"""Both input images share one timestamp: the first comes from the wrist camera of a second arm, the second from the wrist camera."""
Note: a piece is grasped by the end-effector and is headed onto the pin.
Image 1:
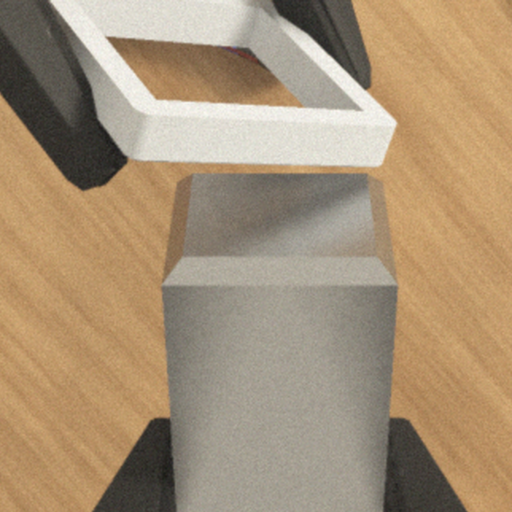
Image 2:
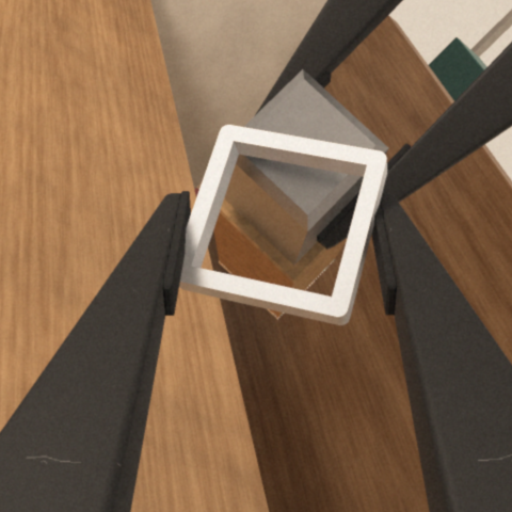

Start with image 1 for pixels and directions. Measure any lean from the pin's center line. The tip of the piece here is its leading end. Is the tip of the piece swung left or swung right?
It's swung left.
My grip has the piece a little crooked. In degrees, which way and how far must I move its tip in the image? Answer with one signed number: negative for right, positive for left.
-17°
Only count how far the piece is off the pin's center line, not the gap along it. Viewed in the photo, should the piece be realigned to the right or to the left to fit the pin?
Right
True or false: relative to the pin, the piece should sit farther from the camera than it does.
False
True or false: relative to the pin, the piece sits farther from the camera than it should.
True
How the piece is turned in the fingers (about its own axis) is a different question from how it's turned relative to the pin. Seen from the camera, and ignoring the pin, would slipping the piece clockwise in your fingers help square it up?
No
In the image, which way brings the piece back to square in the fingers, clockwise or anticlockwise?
anticlockwise
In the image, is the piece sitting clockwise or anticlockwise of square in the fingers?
clockwise
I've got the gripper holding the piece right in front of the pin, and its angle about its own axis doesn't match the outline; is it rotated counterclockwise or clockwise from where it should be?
It's rotated 29° counterclockwise from where it should be.
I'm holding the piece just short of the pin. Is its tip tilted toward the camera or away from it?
Away from the camera.
